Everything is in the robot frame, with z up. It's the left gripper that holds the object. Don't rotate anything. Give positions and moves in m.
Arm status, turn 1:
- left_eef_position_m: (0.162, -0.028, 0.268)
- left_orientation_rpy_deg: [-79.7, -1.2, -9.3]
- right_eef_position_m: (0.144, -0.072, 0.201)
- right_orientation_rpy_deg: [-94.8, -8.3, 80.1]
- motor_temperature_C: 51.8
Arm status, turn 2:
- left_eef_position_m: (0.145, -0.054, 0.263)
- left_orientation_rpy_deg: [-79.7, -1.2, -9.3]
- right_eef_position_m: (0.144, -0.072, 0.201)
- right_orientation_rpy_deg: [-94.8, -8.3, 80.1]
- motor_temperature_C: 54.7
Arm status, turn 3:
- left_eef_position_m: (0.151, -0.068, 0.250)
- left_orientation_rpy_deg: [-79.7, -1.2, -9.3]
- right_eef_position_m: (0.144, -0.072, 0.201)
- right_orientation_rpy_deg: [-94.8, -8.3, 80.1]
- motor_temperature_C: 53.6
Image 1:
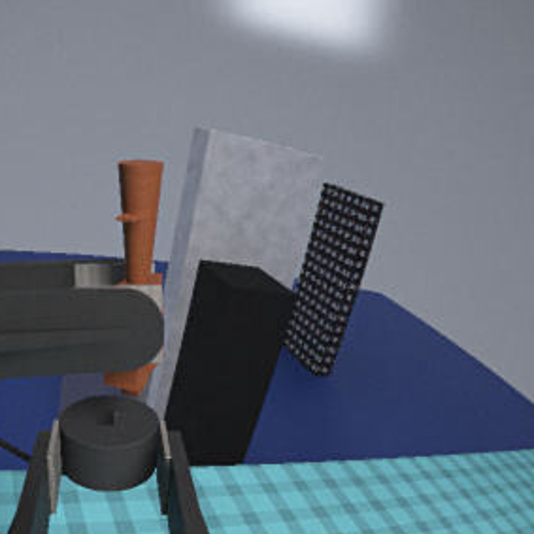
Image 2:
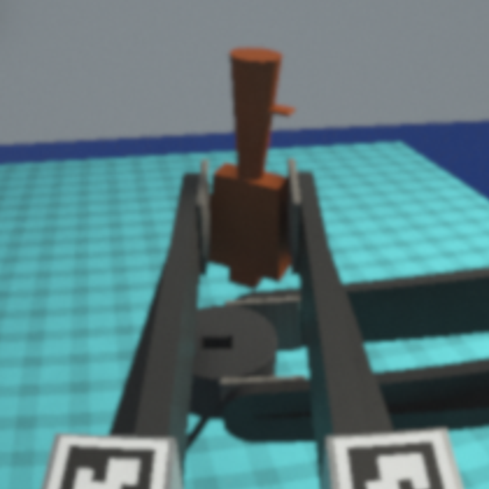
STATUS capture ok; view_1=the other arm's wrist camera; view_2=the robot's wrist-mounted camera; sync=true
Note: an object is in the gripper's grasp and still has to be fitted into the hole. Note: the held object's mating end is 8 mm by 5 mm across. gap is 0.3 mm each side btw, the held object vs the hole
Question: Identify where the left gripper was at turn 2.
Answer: (0.145, -0.054, 0.263)

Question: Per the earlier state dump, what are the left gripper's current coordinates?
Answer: (0.151, -0.068, 0.250)

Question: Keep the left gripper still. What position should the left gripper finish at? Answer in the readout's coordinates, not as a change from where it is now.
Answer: (0.151, -0.068, 0.250)

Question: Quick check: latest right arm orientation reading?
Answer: [-94.8, -8.3, 80.1]
